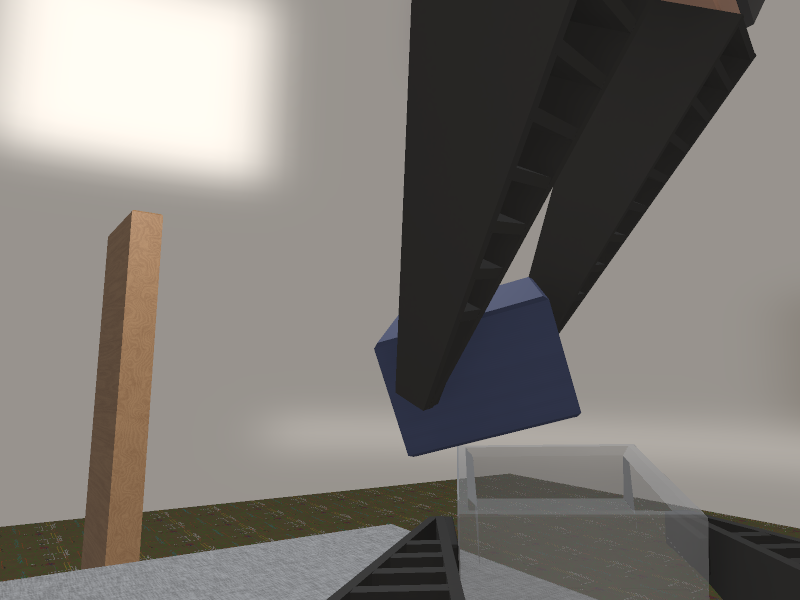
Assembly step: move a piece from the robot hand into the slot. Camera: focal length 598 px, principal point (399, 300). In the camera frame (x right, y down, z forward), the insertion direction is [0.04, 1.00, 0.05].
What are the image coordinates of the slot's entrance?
(559, 473)
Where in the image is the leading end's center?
(491, 409)
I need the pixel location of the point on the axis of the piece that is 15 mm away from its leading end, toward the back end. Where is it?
(474, 352)
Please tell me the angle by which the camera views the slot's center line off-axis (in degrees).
71 deg
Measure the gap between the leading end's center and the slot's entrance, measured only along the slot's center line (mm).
15 mm
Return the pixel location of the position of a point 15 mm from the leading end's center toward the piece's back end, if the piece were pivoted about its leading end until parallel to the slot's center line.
(489, 349)
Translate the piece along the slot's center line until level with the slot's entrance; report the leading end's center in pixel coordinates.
(493, 469)
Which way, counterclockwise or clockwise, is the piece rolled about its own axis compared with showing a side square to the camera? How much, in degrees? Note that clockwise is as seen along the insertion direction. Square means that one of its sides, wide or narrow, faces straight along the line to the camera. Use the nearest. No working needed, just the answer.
clockwise, 4 deg
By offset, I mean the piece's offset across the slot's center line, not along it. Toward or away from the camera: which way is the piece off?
Away from the camera
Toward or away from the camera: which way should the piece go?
Toward the camera
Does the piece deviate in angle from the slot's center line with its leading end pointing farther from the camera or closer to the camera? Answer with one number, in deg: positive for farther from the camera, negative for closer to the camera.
6
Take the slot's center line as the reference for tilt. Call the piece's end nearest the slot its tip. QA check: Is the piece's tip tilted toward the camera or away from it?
The tip is tilted 6° away from the camera.
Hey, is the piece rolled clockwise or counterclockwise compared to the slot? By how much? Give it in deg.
clockwise, 3 deg
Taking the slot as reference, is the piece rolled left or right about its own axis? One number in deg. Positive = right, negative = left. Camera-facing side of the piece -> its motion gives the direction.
-3
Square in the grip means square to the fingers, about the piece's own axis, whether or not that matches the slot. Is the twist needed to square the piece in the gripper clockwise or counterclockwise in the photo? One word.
clockwise
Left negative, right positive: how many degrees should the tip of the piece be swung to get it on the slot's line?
-14°
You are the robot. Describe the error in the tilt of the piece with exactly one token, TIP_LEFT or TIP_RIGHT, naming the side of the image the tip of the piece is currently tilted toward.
TIP_RIGHT
